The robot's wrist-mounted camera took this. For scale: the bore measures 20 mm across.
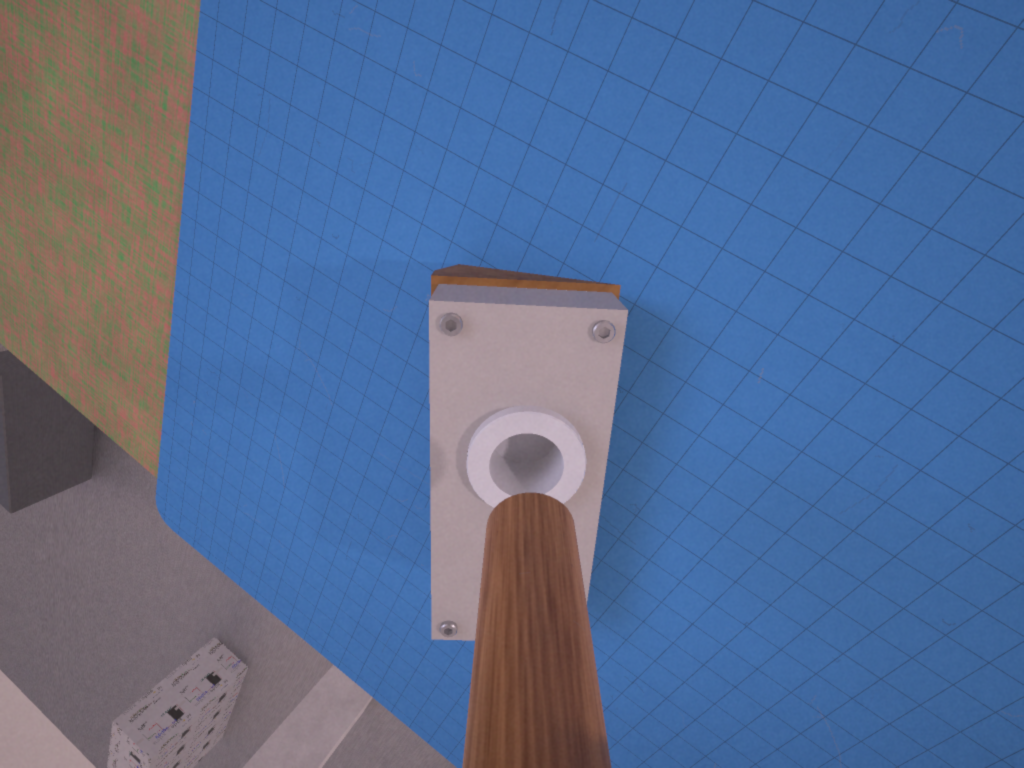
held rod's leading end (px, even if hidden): [530, 526]
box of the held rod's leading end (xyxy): [492, 494, 568, 556]
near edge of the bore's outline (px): [524, 433]
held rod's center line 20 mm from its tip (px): [532, 598]
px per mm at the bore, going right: 3.7
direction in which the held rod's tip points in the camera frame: [0.02, -0.38, 0.93]
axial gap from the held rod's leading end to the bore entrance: 29.6 mm
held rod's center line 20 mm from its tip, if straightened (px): [535, 598]
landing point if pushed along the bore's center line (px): [525, 455]

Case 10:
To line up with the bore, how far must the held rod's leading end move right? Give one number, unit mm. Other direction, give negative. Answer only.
0.1

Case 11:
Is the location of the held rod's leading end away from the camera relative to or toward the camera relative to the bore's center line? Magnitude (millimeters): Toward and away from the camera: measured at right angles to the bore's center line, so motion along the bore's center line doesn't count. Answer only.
toward, 3.5 mm

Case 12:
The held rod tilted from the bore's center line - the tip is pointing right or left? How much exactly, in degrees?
right, 2 degrees

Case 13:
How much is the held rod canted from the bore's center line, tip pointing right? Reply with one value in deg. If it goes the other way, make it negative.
2
